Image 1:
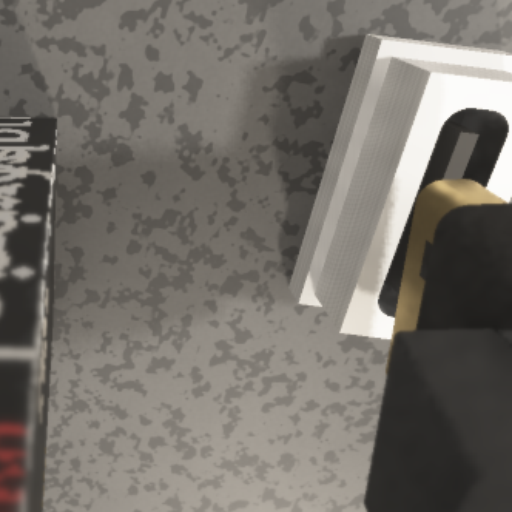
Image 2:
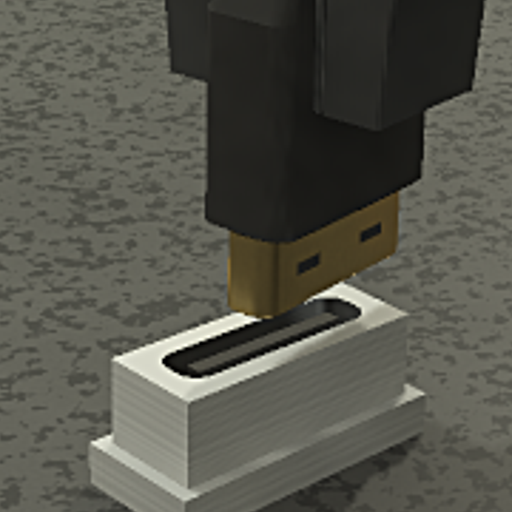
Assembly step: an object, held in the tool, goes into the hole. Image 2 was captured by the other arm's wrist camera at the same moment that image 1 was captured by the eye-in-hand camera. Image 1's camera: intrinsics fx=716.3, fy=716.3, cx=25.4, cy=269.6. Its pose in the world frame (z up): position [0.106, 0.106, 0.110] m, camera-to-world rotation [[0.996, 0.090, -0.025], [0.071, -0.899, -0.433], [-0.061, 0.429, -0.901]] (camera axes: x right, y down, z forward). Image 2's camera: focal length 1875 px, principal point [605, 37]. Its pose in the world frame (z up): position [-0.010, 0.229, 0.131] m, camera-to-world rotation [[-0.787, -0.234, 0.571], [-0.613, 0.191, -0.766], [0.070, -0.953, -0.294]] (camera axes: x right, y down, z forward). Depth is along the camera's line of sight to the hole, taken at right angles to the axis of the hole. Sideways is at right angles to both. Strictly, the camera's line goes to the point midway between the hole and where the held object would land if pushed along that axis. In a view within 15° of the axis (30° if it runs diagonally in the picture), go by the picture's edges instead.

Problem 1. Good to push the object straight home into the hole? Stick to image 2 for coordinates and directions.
No. Roll the object 10 degrees clockwise, as seen from its tail end. Move the object 6.4 mm left and 3.1 mm towards the camera. Then slide it straight in.
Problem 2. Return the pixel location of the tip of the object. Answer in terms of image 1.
[430, 288]
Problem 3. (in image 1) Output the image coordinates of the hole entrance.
[439, 220]
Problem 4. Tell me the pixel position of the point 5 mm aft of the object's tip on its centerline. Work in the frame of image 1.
[448, 306]
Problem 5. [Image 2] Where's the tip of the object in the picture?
[315, 277]
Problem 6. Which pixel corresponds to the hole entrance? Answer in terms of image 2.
[265, 335]
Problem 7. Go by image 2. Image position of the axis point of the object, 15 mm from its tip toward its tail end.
[318, 171]
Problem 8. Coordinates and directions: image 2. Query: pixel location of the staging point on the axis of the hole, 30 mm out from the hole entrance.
[269, 121]
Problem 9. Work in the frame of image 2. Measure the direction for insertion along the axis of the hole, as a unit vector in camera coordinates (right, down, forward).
[-0.07, 0.95, 0.29]
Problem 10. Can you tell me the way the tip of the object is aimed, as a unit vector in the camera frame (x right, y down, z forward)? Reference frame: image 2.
[-0.07, 0.95, 0.29]
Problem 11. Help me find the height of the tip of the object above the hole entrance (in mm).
7.0 mm
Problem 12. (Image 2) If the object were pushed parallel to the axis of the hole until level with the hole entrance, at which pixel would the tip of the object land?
[314, 324]
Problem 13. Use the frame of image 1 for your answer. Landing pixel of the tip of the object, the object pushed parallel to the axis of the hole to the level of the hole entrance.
[407, 265]
